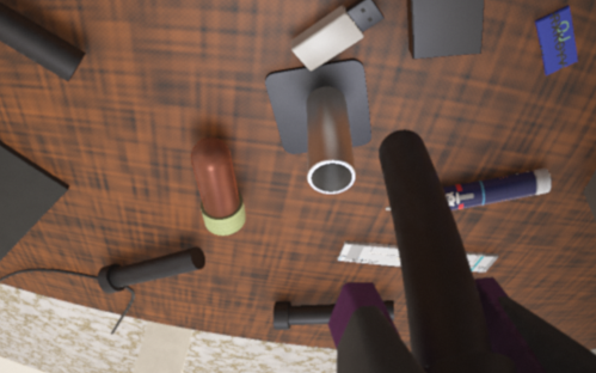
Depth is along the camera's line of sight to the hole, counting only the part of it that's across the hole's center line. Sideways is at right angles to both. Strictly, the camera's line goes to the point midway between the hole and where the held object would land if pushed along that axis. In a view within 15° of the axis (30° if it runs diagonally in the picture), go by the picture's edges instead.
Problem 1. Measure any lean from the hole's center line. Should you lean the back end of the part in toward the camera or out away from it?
away
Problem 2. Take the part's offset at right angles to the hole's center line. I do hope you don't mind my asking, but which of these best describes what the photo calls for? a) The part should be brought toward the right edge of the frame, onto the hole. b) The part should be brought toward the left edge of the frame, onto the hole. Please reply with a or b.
b
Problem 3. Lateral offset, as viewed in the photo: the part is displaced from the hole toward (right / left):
Right
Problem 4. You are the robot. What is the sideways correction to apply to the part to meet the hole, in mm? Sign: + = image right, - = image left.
-28.0 mm
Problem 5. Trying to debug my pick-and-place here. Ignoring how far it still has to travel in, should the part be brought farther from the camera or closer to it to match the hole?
Farther
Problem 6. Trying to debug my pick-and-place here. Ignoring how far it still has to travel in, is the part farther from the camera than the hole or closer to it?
Closer
